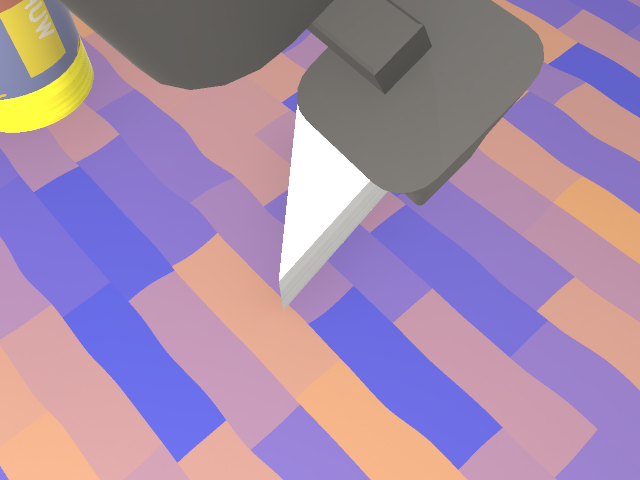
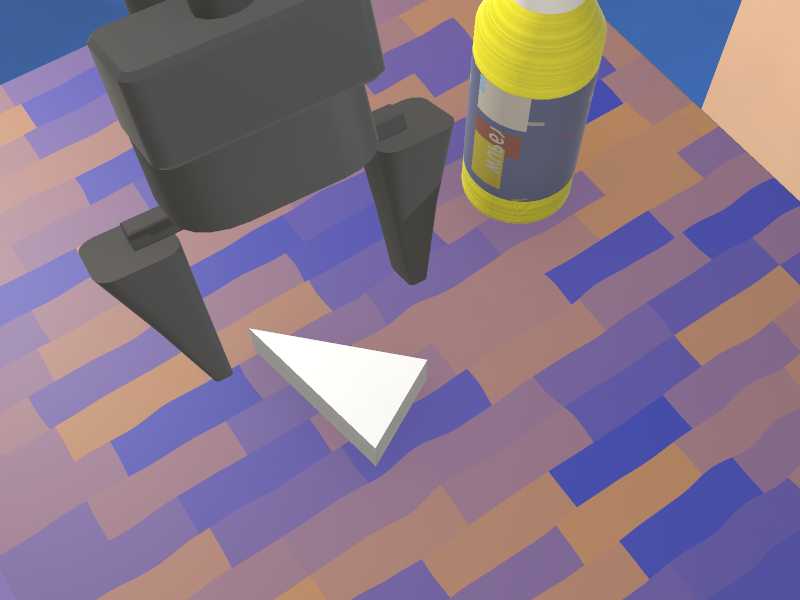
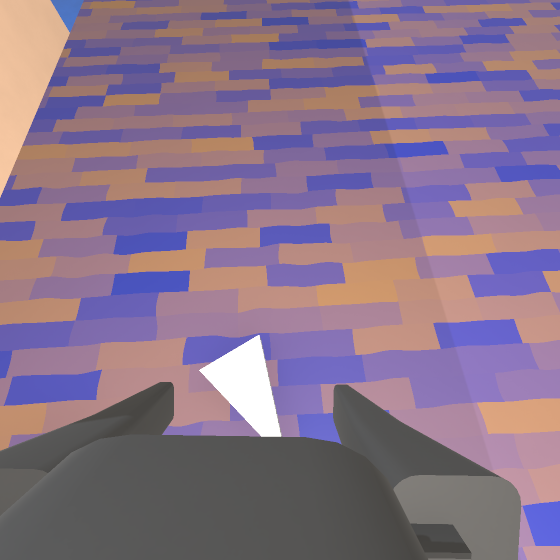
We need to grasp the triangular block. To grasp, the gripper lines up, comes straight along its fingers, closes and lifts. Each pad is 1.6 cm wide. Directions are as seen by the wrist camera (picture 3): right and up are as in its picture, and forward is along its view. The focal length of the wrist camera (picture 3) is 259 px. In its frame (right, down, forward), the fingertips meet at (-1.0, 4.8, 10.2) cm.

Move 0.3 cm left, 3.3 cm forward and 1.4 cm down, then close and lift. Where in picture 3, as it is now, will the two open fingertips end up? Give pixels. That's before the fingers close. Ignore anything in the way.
(195, 398) and (315, 400)

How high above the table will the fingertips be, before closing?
2.0 cm

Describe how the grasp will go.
A finger catches its edge, and pushes it aside.
